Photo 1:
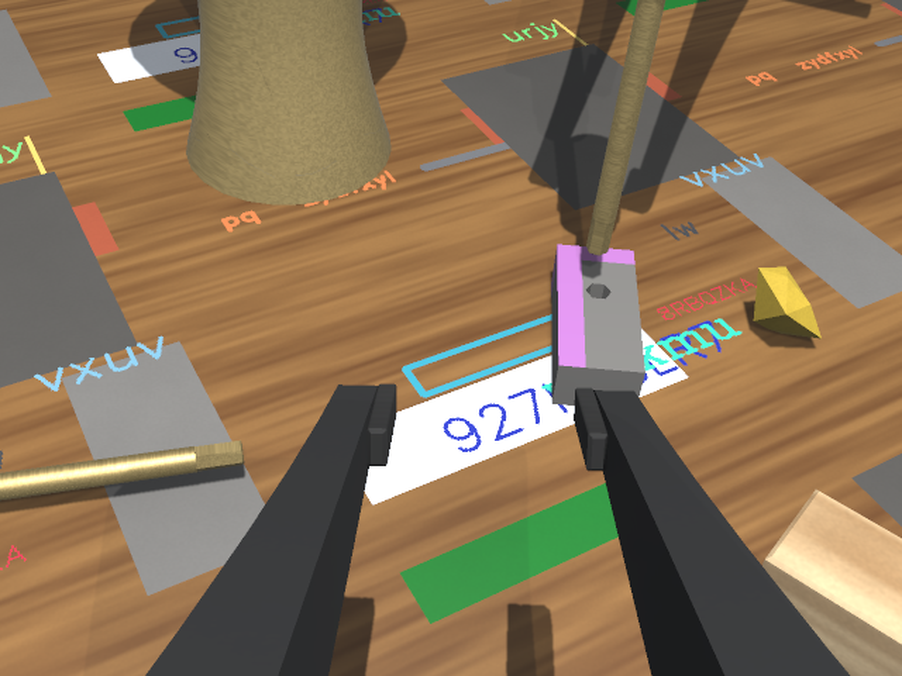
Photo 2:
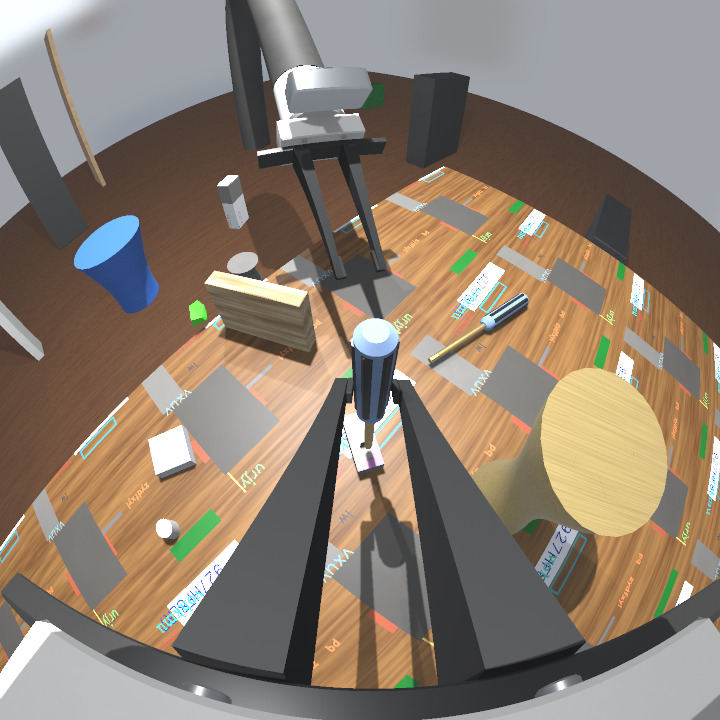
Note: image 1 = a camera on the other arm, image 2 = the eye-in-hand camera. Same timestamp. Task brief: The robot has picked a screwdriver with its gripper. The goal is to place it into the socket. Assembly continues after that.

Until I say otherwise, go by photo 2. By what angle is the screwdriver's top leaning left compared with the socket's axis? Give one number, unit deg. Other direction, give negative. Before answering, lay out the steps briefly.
Tip at (368, 445)
50 mm back along its center line: (369, 425)
If it were straight, that would be at (371, 421)
The difference has a component of 1.1 px left
At about 1.74 px/mm, that's 1.1 / 1.74 = 0.6 mm
Its top leans asin(0.6 / 50) = 1° that way, so its tip points right
So: 1

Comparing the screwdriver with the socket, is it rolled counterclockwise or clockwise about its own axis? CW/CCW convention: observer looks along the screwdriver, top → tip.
Clockwise

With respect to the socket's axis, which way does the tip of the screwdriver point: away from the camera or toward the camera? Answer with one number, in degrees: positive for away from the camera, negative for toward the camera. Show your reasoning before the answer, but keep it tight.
If it were straight, the screwdriver would be seen about 17° from end-on
It's seen about 14° from end-on
Its top leans 17 - 14 = 3° toward the camera, so its tip points away from the camera
So: 3

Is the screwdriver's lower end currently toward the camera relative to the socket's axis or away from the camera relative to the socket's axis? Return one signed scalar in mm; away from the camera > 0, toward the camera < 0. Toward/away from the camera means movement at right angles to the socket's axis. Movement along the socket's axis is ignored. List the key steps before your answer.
Photo 2: tip at (368, 445), socket at (364, 445)
Photo 1: tip at (596, 250), socket at (598, 291)
Let g be the gap along the axis, d the offset away from photo 2's camera, and s the offset to the right in photo 2
s ≈ 3.1 mm
In photo 2 it looks 0.3 mm out along the axis: 0.29 g + 0.96 d - 0.02 s = 0.3
In photo 1 it looks 9.9 mm out along the axis: 0.77 g - 0.62 d + 0.15 s = 9.9
Solving: g = 10.1 mm, d = -2.7 mm
So: -2.7

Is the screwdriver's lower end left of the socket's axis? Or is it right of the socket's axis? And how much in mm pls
3.1 mm right

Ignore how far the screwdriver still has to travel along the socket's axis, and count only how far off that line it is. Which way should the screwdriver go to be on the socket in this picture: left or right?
left
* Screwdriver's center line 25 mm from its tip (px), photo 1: (615, 163)
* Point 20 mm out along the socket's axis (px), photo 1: (610, 228)
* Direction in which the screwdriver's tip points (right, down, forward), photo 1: [-0.08, 0.75, 0.65]
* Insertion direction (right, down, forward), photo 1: [-0.05, 0.73, 0.68]
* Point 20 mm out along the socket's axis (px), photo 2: (364, 437)
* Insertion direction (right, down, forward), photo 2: [-0.01, 0.52, 0.85]
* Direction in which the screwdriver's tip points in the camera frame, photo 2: [0.01, 0.48, 0.88]
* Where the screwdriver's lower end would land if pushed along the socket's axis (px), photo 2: (367, 449)
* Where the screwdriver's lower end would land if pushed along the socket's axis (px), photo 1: (590, 281)
